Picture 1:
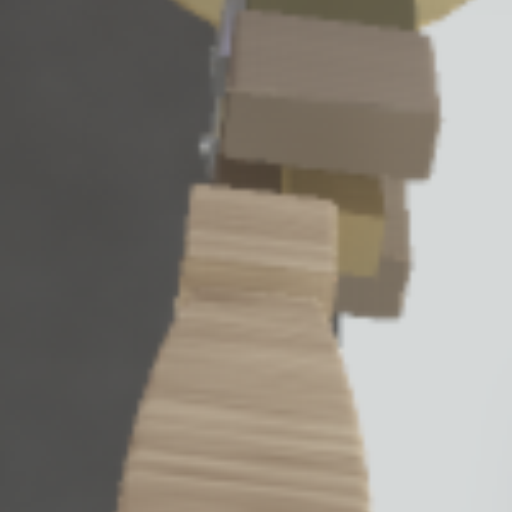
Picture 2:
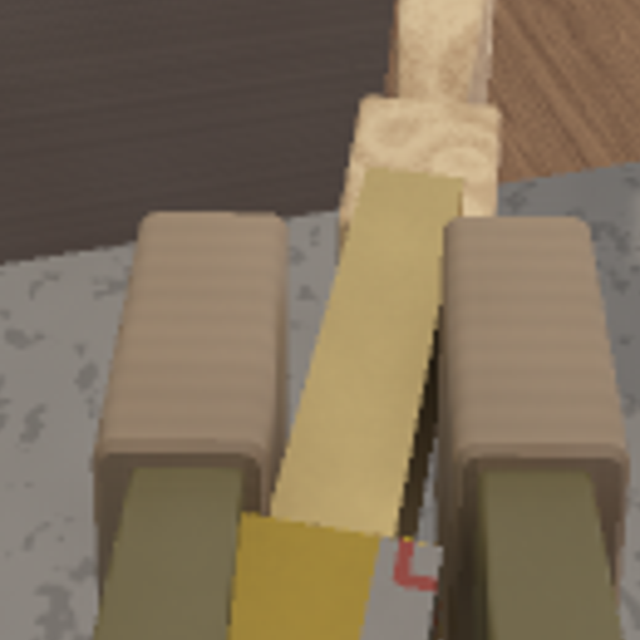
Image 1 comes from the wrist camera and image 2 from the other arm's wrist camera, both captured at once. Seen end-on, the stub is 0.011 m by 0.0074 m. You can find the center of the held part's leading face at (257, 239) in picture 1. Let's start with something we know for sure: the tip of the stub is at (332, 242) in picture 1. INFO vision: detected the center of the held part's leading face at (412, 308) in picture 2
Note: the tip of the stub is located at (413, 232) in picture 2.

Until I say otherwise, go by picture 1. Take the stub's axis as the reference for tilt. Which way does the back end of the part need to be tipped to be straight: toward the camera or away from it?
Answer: The back end needs to be tipped toward the camera.
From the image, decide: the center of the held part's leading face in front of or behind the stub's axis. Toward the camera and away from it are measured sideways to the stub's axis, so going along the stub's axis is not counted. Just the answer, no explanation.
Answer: in front
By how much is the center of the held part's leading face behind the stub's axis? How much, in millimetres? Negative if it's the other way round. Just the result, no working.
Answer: -1
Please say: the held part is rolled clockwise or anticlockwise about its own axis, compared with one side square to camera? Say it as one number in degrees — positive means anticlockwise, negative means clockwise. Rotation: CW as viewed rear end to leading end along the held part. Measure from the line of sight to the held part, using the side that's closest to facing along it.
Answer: -4
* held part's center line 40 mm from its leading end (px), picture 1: (245, 464)
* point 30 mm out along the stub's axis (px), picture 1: (340, 380)
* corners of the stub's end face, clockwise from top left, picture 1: (288, 205), (386, 218), (376, 277), (279, 265)
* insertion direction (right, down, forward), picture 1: [0.02, -0.30, 0.95]
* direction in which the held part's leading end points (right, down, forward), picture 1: [0.03, -0.37, 0.93]
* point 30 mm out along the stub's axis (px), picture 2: (463, 14)
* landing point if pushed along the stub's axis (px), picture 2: (409, 321)
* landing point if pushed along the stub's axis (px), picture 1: (257, 233)
